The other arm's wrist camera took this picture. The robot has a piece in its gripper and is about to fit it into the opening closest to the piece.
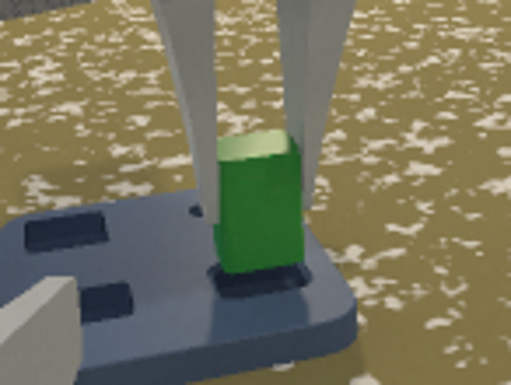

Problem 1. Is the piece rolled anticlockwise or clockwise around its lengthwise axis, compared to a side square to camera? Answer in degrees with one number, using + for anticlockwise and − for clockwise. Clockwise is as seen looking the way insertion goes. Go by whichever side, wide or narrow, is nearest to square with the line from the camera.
12.1
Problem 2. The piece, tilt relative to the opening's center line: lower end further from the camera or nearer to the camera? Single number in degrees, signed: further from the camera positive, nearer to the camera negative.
0.0
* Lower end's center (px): (259, 254)
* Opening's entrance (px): (259, 274)
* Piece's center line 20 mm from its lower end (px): (255, 188)
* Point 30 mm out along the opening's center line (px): (252, 176)
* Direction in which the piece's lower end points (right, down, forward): [0.04, 0.94, 0.35]
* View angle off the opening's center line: 62.1°
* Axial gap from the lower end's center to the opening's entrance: 7.1 mm
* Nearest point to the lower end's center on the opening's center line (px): (257, 252)
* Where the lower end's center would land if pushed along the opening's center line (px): (261, 276)
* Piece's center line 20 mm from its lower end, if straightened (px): (255, 188)
